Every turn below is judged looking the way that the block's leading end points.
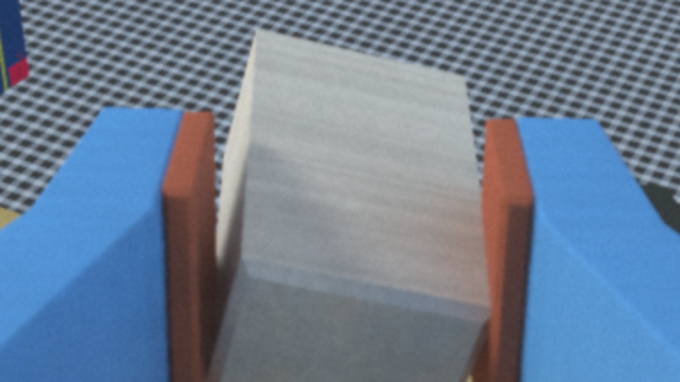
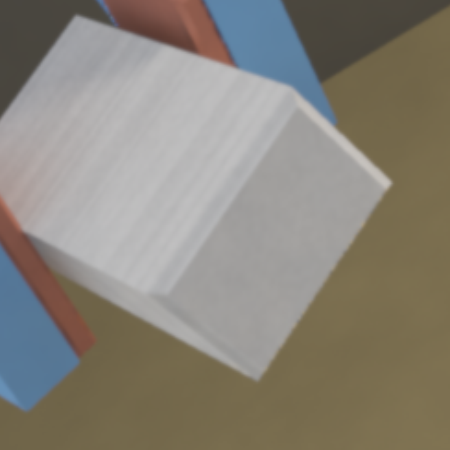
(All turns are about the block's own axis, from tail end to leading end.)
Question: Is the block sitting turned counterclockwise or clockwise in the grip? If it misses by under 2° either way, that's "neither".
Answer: clockwise
